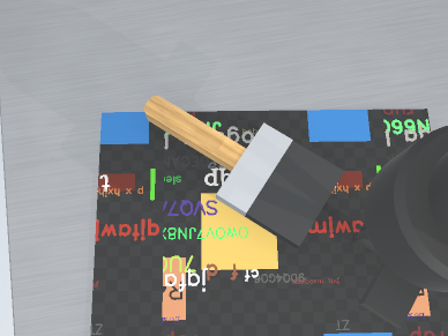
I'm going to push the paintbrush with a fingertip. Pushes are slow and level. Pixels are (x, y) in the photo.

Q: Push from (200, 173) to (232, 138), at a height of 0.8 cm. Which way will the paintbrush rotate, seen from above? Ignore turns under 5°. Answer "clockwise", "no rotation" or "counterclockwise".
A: clockwise
